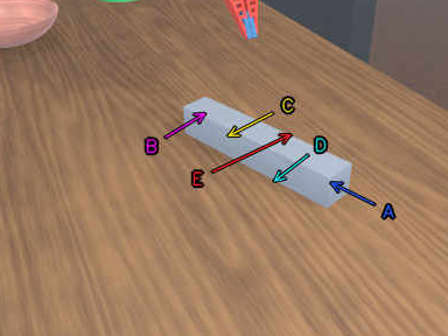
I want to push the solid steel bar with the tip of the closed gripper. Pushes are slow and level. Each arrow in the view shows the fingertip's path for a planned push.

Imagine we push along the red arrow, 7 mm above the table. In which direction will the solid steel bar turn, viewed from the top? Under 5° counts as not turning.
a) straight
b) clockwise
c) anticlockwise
b
